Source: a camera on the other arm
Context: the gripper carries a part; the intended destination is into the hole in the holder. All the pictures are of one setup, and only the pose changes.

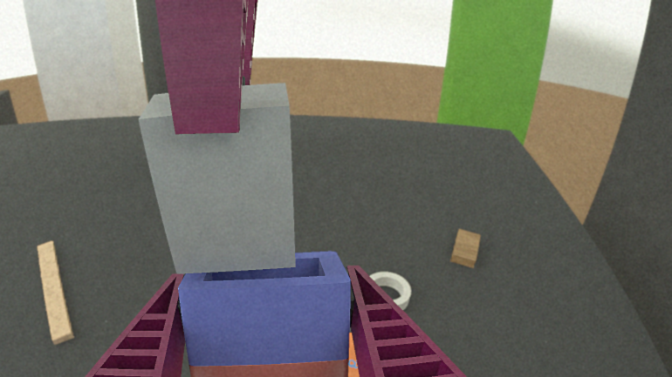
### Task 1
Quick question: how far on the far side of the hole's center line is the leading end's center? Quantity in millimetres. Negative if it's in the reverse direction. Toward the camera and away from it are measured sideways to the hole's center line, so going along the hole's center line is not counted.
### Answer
-1
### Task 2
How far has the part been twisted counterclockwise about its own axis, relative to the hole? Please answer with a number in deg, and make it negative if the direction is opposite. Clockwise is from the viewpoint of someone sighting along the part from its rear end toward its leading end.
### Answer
0.0
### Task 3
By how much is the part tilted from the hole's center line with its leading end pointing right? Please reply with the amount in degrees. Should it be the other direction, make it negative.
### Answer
2.5
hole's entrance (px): [264, 269]

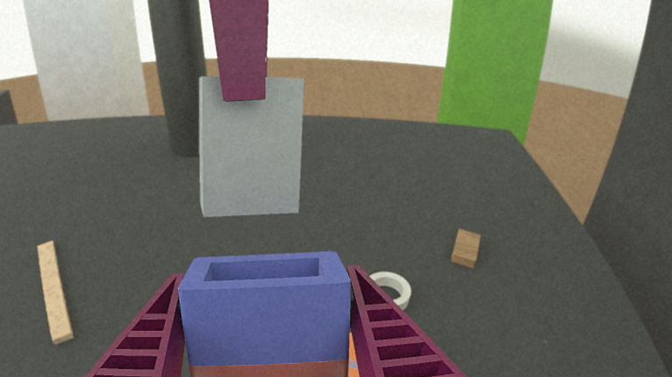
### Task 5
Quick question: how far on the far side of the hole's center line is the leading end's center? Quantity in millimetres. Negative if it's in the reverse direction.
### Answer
31
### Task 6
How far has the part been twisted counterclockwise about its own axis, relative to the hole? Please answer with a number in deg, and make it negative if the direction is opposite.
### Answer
12.7
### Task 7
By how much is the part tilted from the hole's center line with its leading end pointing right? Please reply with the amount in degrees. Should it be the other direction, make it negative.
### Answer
-3.8
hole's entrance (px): [264, 269]
